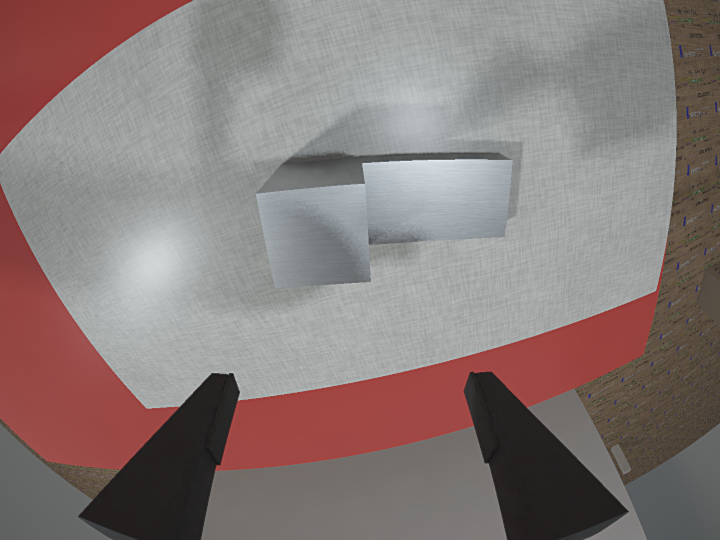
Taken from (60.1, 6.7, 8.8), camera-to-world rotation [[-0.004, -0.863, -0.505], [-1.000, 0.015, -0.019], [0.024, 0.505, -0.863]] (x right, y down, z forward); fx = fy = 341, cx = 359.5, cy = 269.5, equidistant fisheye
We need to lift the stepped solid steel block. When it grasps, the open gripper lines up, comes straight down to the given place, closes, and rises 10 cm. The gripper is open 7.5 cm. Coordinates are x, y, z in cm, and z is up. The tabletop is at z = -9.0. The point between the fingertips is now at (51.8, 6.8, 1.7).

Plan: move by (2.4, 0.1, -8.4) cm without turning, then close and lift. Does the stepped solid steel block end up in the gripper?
Yes

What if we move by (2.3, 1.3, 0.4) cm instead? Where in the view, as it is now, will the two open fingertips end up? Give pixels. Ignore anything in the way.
(174, 338) and (440, 342)

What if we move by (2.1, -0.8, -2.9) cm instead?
(265, 280) and (475, 279)

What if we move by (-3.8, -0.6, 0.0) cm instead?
(276, 443) and (461, 439)

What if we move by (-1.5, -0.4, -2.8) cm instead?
(270, 355) and (451, 353)

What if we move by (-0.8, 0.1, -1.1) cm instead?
(246, 373) and (451, 372)

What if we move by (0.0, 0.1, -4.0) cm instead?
(257, 310) and (438, 309)

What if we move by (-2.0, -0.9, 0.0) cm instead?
(275, 419) and (478, 413)

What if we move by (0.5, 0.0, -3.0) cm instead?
(253, 314) and (448, 313)
